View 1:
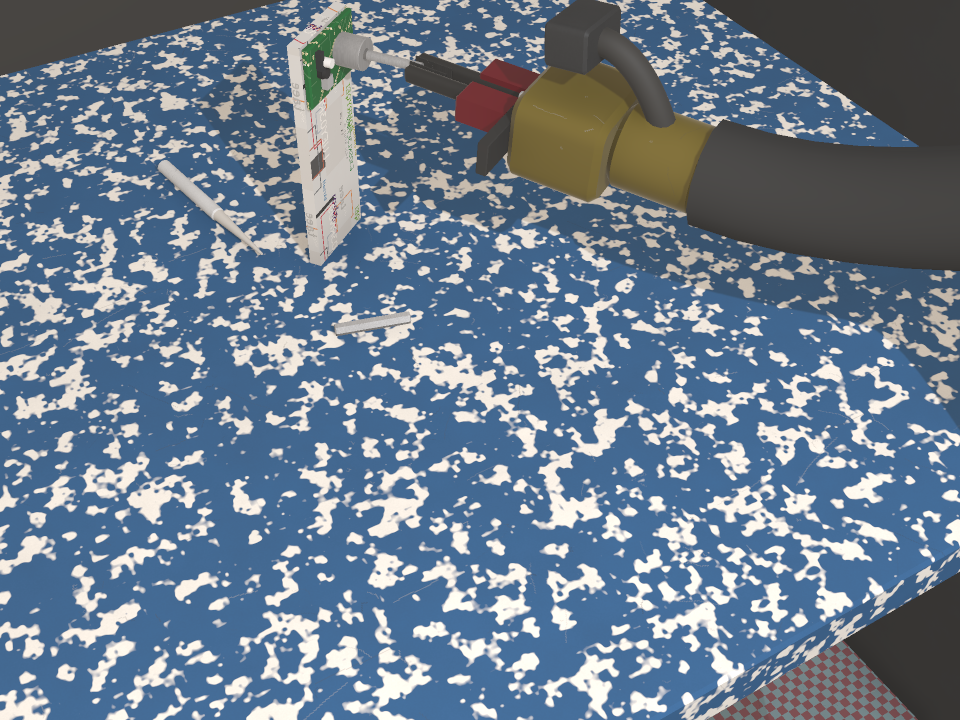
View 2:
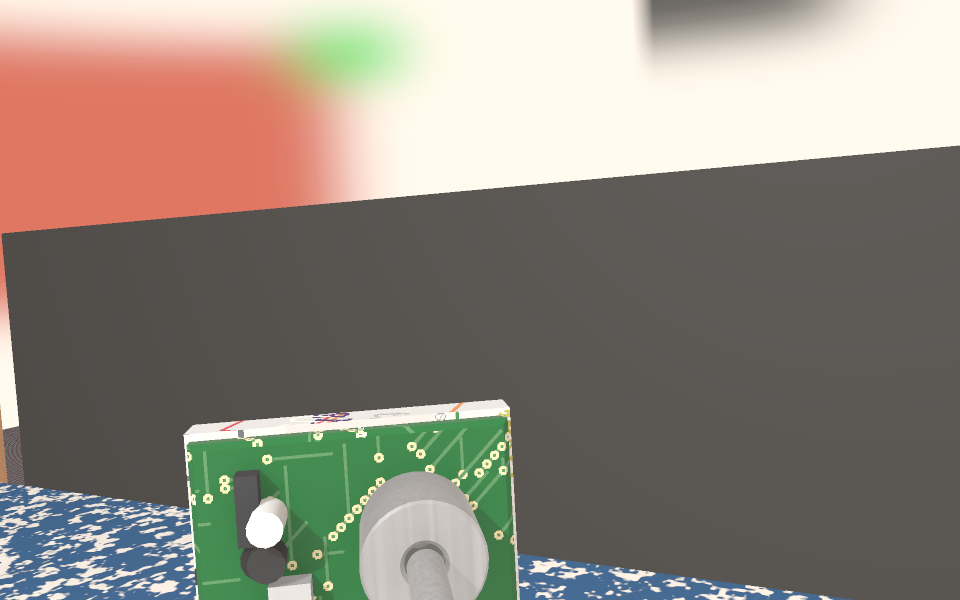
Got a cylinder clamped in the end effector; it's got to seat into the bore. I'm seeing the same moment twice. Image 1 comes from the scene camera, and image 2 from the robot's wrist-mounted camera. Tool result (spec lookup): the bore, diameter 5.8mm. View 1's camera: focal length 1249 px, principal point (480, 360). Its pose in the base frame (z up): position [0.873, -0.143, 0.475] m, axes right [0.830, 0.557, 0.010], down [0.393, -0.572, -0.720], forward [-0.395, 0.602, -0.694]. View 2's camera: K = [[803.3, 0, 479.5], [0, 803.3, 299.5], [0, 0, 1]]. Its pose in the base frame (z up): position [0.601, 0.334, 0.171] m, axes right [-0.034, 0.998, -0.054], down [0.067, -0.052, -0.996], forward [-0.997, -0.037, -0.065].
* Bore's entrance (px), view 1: (365, 54)
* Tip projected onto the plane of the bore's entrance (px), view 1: (365, 54)
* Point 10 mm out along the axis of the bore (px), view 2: (431, 595)
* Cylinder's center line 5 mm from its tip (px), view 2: (428, 582)
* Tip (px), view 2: (425, 567)
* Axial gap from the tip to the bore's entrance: 0.13 cm
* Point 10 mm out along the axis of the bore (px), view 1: (382, 58)
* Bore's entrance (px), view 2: (425, 564)
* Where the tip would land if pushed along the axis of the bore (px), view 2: (424, 564)
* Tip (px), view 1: (368, 54)
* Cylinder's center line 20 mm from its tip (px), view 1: (401, 62)
